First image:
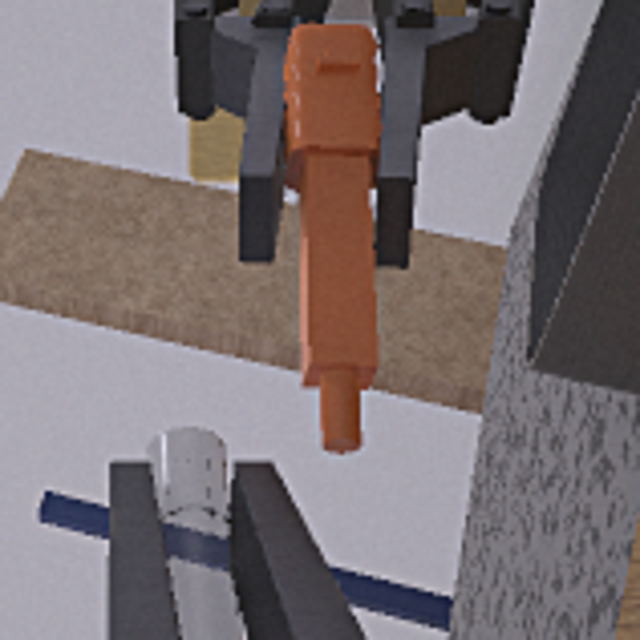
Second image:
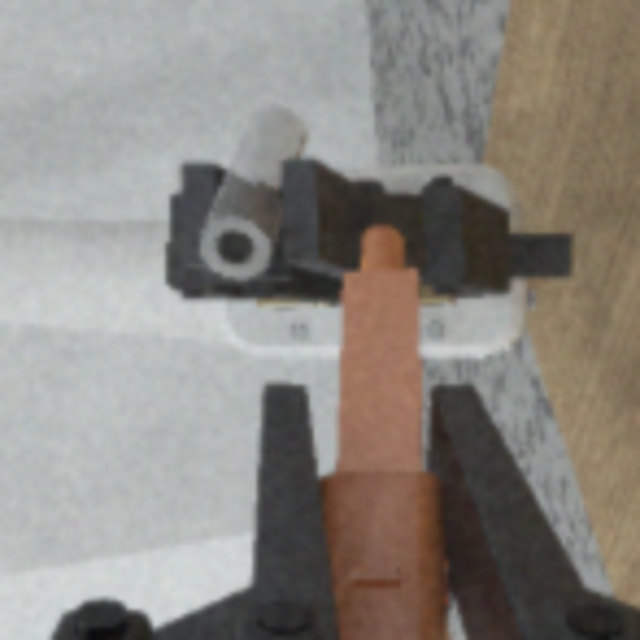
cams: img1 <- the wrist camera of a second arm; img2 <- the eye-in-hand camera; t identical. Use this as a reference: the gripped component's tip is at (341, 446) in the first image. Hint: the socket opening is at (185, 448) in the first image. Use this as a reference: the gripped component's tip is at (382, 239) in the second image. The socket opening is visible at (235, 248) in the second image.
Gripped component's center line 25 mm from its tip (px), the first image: (337, 296)
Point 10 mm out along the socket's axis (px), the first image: (181, 390)
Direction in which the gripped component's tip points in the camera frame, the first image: [-0.07, 0.88, -0.46]
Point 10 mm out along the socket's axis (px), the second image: (222, 284)
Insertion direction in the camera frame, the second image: [0.20, -0.51, 0.84]
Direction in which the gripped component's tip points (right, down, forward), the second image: [0.10, -0.65, 0.76]
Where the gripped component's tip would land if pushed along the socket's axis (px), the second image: (383, 235)
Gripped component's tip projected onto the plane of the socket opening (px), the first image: (342, 454)
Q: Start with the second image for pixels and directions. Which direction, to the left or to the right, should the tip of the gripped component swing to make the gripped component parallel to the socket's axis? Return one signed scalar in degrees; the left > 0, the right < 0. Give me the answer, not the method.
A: -7
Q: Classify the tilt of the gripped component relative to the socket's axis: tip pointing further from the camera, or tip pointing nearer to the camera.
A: Nearer
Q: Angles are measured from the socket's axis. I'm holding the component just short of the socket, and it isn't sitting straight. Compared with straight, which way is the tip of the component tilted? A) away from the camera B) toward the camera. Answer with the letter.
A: B
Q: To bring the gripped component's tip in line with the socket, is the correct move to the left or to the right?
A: Left
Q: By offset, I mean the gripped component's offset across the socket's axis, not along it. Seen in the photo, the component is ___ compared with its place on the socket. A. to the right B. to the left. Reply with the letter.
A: A
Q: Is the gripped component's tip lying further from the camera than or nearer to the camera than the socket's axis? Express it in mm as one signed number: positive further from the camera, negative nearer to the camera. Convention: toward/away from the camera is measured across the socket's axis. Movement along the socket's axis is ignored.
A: -9.0
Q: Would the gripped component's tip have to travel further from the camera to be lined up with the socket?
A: Yes
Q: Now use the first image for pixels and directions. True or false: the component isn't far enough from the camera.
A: False
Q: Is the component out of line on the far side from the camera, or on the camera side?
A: On the far side from the camera, 5.8 mm.
